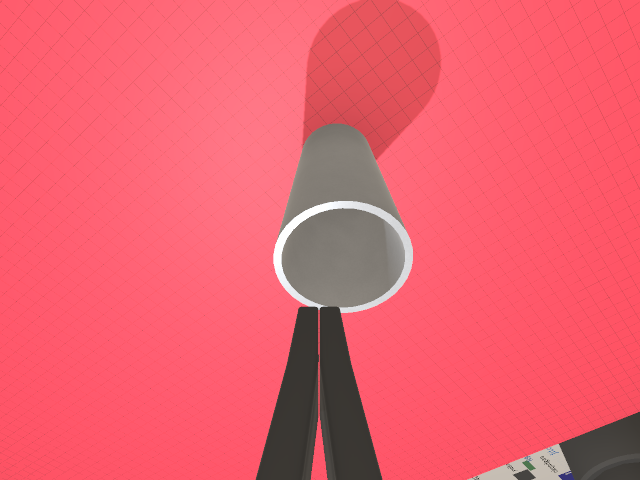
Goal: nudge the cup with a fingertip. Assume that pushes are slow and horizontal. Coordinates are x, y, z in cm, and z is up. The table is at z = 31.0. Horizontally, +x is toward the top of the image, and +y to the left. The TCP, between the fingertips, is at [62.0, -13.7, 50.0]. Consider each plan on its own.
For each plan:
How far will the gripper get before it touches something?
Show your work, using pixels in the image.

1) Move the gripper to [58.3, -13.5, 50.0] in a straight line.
Path of the gripper's tip: [319, 335] to [313, 419]
Height above the table: 19.0 cm to 19.0 cm
Nothing is in the way.
Answer: All the way

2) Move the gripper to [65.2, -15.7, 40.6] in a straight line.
Path of the gripper's tip: [319, 335] to [368, 102]
Height above the table: 19.0 cm to 9.6 cm
Nothing is in the way.
Answer: All the way

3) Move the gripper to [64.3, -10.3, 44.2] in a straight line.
Path of the gripper's tip: [319, 335] to [217, 163]
Height above the table: 19.0 cm to 13.2 cm
Nothing is in the way.
Answer: All the way
